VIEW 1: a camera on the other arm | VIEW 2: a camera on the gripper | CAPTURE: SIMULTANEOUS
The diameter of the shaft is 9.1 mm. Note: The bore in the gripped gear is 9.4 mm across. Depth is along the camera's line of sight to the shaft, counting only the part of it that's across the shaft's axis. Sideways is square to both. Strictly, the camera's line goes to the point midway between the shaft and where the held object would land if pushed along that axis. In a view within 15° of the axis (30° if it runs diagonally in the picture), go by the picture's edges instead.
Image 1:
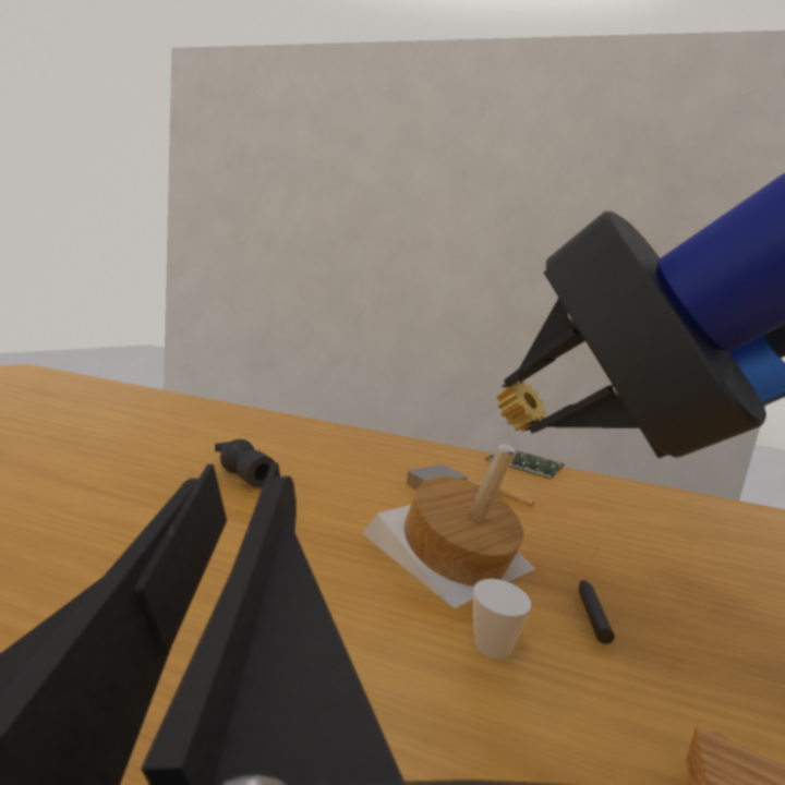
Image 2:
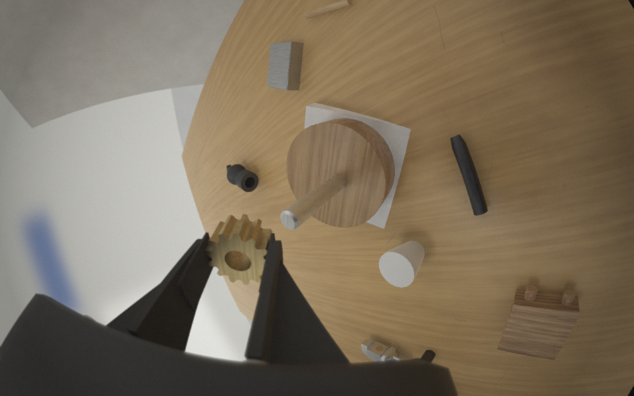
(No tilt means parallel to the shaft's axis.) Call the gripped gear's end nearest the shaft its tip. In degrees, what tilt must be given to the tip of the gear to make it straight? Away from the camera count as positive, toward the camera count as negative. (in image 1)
-14°

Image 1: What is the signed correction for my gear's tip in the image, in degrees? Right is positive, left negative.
30°

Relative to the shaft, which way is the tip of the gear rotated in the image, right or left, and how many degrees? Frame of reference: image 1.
Left, 30 degrees

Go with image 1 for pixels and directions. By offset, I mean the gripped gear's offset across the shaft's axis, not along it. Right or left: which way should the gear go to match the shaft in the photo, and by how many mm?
Right, 5.7 mm

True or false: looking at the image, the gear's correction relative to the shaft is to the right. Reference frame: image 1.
True

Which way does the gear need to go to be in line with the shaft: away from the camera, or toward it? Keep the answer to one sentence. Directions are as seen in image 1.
It needs to go toward the camera.

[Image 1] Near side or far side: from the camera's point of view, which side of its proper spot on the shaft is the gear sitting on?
Far side

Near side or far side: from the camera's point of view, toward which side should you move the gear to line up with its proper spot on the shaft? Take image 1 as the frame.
Near side
